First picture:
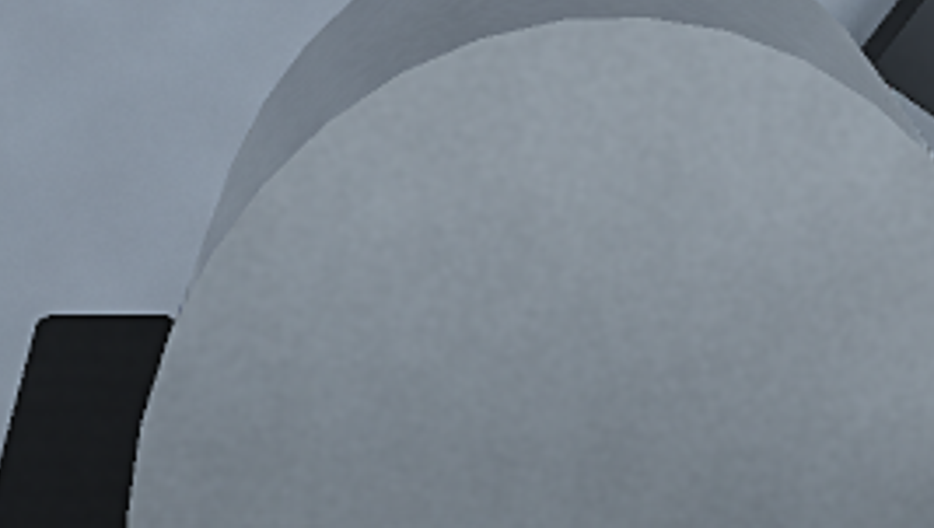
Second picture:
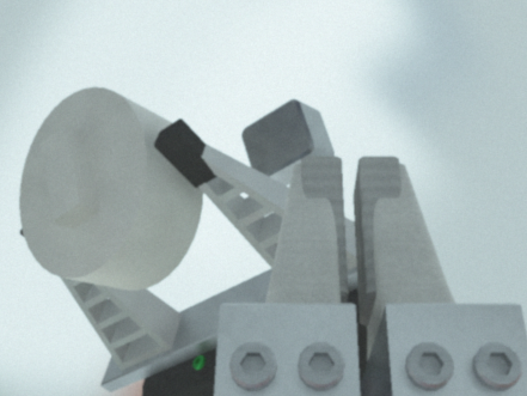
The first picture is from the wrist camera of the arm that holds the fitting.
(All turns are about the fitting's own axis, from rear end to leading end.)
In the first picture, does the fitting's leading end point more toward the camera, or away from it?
away

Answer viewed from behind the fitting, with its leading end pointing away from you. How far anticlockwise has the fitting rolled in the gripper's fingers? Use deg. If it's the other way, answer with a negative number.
-5.0

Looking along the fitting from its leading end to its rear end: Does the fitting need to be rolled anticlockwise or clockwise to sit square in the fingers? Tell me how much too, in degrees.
clockwise, 5.0 deg
